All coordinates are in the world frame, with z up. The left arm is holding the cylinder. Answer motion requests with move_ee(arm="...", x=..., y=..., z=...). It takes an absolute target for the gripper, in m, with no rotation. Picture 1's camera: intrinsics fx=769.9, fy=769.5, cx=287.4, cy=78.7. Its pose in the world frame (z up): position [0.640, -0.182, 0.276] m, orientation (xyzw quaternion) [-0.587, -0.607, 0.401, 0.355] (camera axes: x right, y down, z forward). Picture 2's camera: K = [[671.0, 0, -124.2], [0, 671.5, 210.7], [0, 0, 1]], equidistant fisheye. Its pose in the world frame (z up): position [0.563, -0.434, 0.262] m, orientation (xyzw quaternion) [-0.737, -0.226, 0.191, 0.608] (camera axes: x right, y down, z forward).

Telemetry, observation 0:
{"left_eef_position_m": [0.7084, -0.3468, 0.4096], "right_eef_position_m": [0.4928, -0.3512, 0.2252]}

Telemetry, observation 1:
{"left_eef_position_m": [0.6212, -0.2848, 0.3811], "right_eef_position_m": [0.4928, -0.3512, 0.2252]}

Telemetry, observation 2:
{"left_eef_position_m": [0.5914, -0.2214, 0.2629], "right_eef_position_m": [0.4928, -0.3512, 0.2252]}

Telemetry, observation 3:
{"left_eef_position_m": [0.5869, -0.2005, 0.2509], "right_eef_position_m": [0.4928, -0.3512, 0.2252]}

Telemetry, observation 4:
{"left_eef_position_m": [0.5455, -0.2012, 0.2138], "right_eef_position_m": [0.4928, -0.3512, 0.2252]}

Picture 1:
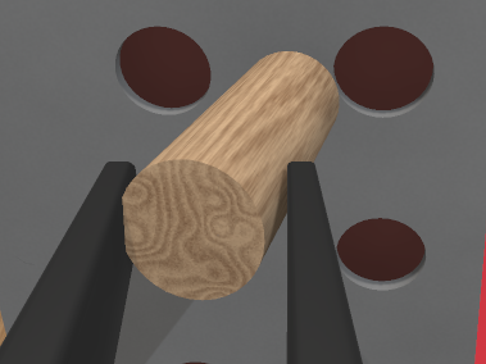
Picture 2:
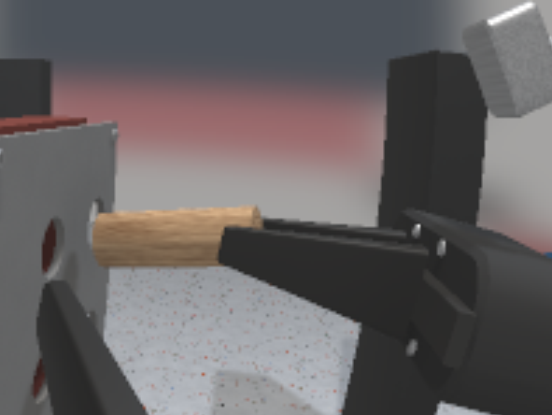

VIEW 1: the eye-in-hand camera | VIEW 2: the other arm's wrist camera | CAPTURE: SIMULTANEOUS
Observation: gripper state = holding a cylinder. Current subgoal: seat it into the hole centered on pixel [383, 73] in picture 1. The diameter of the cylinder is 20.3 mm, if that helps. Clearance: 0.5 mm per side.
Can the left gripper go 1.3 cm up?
move_ee(arm="left", x=0.5455, y=-0.2012, z=0.2268)

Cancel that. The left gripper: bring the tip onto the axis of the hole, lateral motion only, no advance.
move_ee(arm="left", x=0.5463, y=-0.1824, z=0.2156)
